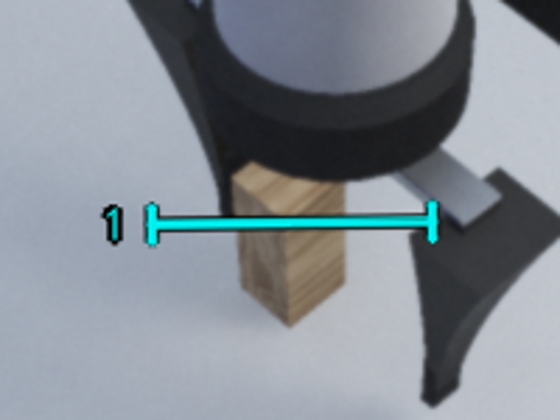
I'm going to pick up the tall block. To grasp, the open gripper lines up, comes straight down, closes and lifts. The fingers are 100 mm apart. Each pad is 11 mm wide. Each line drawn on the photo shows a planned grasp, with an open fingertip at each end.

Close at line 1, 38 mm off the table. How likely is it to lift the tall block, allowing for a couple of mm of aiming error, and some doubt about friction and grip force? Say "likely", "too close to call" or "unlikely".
likely
